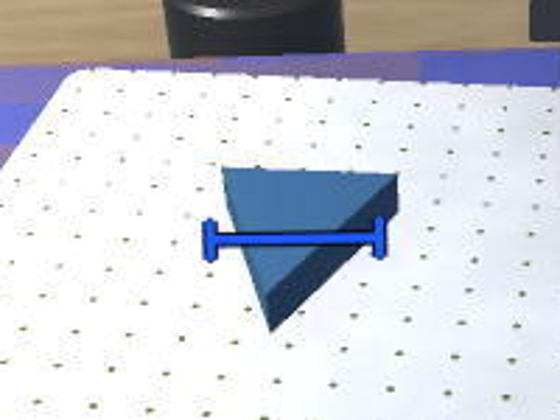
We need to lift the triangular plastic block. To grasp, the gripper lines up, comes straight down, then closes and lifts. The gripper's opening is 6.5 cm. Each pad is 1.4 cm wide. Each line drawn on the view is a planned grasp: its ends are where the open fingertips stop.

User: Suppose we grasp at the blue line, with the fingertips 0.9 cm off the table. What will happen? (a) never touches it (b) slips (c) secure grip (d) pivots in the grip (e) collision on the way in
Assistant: c
